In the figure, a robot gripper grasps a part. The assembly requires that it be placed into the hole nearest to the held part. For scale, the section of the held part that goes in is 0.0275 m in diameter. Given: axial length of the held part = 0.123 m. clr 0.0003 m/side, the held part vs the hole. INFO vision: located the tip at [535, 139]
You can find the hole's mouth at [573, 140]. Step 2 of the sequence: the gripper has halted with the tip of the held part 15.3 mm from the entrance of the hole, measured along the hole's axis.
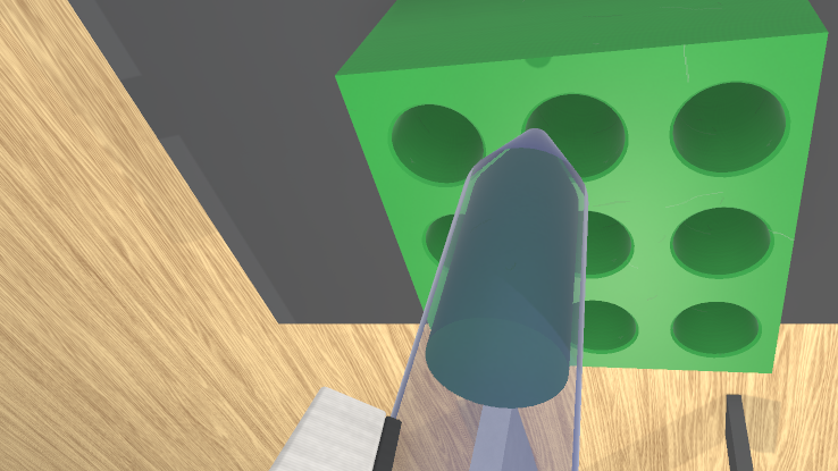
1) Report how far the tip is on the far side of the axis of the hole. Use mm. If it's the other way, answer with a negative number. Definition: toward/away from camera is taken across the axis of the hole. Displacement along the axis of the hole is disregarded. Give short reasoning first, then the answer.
Tip at [535, 139], hole at [573, 140]
Gap along the axis ≈ 15.3 mm
Pushed straight in, it lands at [542, 108]
Its miss has a component of 25.8 px toward the camera
Scale that way ≈ 3.08 px/mm
Offset = 25.8 / 3.08 = 8.4 mm
Answer: -8.4

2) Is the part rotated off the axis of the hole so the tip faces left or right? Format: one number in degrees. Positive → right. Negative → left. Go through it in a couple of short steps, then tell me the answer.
Tip at [535, 139]
50 mm back along its center line: [510, 284]
If it were straight, that would be at [502, 287]
The difference has a component of 7.0 px right
At about 5.38 px/mm, that's 7.0 / 5.38 = 1.3 mm
Its rear end leans asin(1.3 / 50) = 1° that way, so its tip points left
Answer: -1

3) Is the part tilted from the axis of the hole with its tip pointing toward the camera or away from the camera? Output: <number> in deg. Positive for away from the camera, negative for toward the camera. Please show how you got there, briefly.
Tip at [535, 139]
50 mm back along its center line: [510, 284]
If it were straight, that would be at [502, 287]
The difference has a component of 4.4 px toward the camera
At about 3.61 px/mm, that's 4.4 / 3.61 = 1.2 mm
Its rear end leans asin(1.2 / 50) = 1° that way, so its tip points away from the camera
Answer: 1

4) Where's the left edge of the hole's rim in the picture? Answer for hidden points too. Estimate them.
[524, 132]

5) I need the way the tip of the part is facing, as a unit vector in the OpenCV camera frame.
[0.14, -0.60, 0.79]
